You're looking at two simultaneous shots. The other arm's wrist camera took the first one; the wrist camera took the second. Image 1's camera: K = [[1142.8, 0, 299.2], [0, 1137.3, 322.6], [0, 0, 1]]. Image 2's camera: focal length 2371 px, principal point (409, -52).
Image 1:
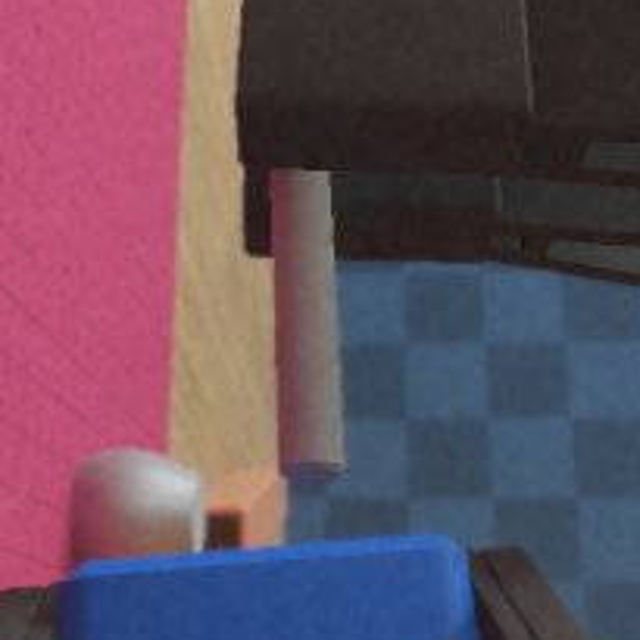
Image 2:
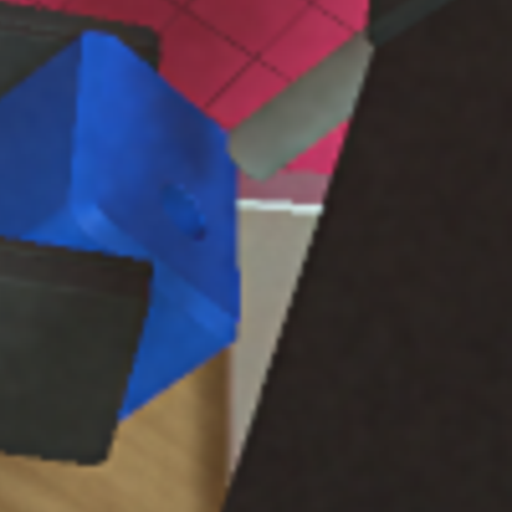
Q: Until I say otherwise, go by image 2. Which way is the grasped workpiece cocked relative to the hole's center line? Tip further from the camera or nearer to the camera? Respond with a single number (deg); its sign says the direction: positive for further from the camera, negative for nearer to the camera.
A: 4
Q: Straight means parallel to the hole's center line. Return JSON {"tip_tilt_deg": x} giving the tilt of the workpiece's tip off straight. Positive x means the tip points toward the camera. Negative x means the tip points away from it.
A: {"tip_tilt_deg": -4}
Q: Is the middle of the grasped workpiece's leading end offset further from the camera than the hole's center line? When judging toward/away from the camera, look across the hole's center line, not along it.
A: No
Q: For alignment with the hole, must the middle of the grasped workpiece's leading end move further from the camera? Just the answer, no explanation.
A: Yes
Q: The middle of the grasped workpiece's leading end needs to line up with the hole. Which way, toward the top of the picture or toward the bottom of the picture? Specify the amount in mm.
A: 0.5 mm down
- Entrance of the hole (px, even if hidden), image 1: (313, 581)
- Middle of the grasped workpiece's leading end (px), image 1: (312, 476)
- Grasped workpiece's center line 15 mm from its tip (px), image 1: (305, 303)
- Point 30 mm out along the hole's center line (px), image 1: (282, 242)
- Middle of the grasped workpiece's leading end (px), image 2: (245, 157)
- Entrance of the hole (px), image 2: (183, 210)
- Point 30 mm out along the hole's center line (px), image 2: (453, 12)
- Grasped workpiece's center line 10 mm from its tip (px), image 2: (330, 92)
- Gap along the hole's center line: 8.0 mm
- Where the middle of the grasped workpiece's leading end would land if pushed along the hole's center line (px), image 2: (175, 208)
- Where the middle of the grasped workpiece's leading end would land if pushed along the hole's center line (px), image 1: (321, 577)
